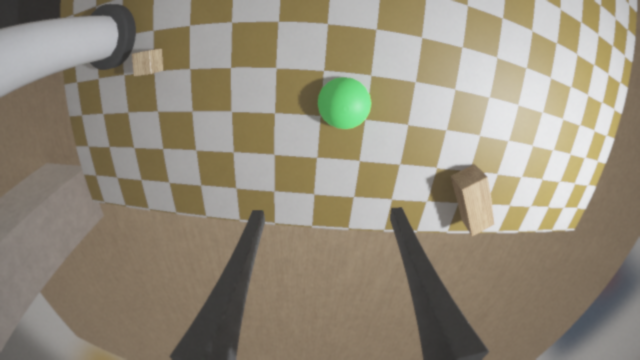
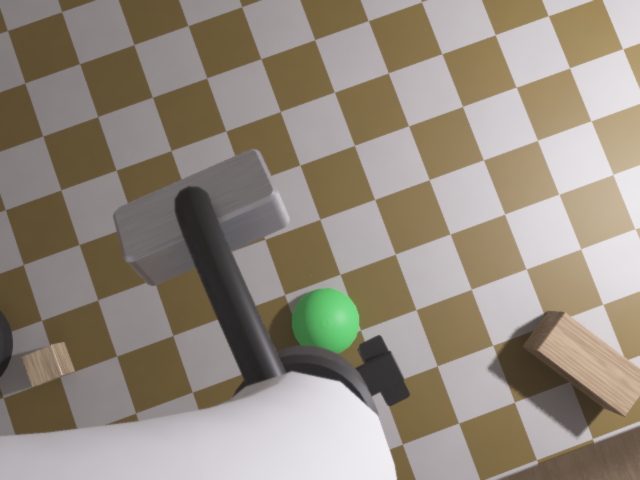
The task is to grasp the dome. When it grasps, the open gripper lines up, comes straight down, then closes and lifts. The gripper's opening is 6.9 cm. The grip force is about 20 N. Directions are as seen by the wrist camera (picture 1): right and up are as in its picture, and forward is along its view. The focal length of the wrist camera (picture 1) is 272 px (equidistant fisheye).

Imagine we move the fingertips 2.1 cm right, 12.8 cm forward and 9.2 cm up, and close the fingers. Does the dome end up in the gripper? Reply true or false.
false

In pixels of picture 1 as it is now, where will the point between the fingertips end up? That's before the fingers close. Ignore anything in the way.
[344, 109]
